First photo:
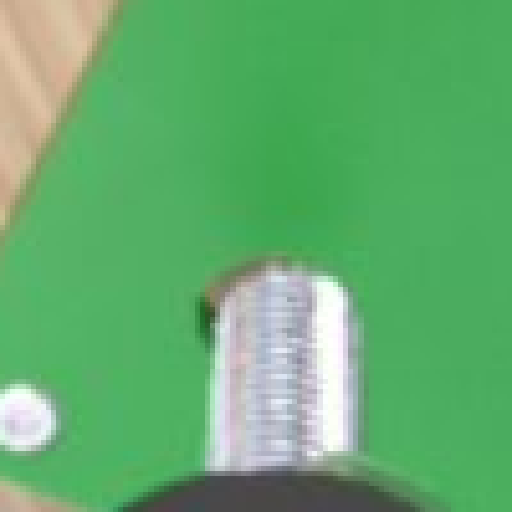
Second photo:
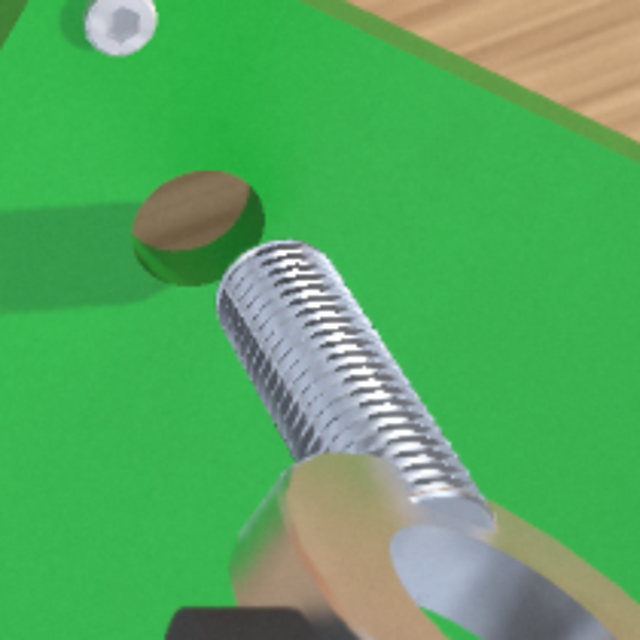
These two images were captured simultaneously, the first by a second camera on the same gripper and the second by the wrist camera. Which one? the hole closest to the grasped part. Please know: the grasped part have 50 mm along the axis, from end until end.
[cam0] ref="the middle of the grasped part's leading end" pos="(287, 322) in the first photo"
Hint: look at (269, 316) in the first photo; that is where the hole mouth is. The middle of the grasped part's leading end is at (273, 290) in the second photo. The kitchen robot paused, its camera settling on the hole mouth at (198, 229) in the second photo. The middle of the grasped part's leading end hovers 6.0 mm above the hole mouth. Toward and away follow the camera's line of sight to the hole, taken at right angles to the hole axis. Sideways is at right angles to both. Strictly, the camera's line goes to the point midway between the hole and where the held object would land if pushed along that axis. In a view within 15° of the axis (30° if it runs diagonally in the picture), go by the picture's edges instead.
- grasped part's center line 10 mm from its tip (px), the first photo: (284, 419)
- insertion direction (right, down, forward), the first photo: [0.02, -0.50, 0.86]
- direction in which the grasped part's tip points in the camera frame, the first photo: [0.05, -0.45, 0.89]
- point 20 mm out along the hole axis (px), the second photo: (265, 400)
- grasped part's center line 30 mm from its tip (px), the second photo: (442, 575)
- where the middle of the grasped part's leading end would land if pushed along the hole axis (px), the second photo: (252, 242)
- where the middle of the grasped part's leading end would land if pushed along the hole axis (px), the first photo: (286, 264)
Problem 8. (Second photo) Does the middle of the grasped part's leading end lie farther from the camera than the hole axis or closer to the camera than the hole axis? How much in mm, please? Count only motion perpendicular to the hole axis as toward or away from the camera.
farther, 2.6 mm
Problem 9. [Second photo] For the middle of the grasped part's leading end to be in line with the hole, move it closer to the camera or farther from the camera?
closer
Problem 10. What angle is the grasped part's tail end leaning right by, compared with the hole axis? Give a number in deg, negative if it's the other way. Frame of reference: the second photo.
4
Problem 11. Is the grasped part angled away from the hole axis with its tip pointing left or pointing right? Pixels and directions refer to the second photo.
left
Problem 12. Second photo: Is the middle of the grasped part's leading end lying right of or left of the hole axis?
right
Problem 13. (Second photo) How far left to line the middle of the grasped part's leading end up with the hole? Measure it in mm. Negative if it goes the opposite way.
2.9
